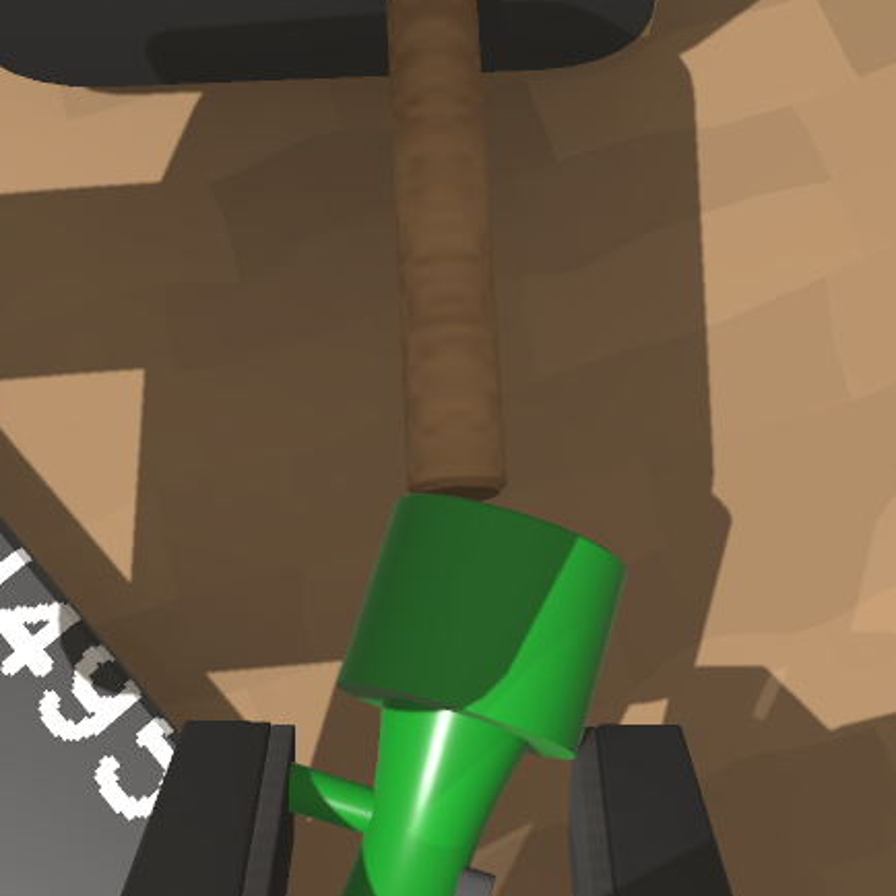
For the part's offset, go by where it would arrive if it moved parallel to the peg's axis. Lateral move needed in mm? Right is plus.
-4 mm

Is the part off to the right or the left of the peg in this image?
The right

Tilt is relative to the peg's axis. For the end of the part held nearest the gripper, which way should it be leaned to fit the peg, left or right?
right
